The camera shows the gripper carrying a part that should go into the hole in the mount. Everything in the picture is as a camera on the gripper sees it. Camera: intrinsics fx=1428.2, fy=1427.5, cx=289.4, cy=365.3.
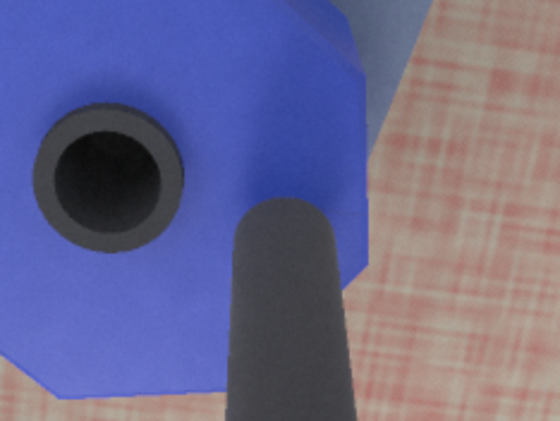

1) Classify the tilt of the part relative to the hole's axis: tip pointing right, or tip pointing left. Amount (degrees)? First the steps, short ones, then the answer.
Tip at (284, 245)
30 mm back along its center line: (290, 402)
If it were straight, that would be at (294, 387)
The difference has a component of 2.0 px left
At about 13.59 px/mm, that's 2.0 / 13.59 = 0.1 mm
Its tail end leans asin(0.1 / 30) = 0° that way
So: 0°
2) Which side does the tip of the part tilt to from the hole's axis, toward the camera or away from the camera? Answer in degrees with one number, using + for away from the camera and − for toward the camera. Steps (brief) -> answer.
If it were straight, the part would be seen about 20° from end-on
It's seen about 23° from end-on
Its tail end leans 23 - 20 = 3° away from the camera, so its tip points toward the camera
So: -3
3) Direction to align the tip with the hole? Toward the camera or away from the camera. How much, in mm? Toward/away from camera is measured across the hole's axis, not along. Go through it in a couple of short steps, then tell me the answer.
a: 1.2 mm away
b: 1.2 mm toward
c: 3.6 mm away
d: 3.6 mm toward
Tip at (284, 245), hole at (107, 182)
Gap along the axis ≈ 1.8 mm
Pushed straight in, it lands at (284, 238)
Its miss has a component of 37.1 px away from the camera
Scale that way ≈ 10.28 px/mm
Offset = 37.1 / 10.28 = 3.6 mm
So: d
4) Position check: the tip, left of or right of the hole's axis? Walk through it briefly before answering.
Tip at (284, 245), hole at (107, 182)
Gap along the axis ≈ 1.8 mm
Pushed straight in, it lands at (284, 238)
Its miss has a component of 180.7 px right
Scale that way ≈ 10.86 px/mm
Offset = 180.7 / 10.86 = 16.6 mm
So: Right
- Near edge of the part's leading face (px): (290, 197)
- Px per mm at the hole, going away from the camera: 10.5
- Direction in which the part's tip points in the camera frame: [-0.02, -0.46, 0.89]
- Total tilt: 2°
